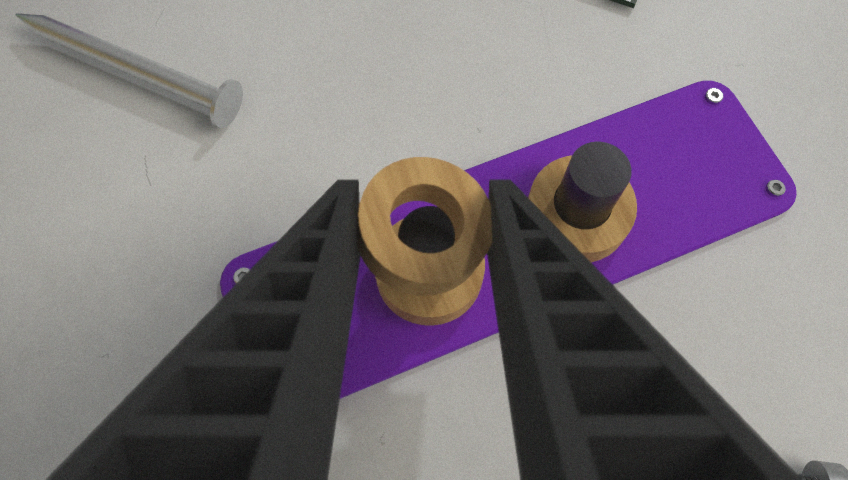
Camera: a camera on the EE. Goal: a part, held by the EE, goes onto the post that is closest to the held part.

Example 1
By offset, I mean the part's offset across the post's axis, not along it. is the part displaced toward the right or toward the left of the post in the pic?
toward the left
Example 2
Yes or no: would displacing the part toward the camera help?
No
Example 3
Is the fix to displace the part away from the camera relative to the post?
Yes
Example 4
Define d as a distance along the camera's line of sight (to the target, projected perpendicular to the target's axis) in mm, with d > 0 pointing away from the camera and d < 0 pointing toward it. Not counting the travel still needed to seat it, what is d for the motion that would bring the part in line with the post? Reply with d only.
2.4
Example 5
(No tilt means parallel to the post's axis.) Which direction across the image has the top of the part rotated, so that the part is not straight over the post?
Right
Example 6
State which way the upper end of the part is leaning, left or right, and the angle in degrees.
Right, 11 degrees
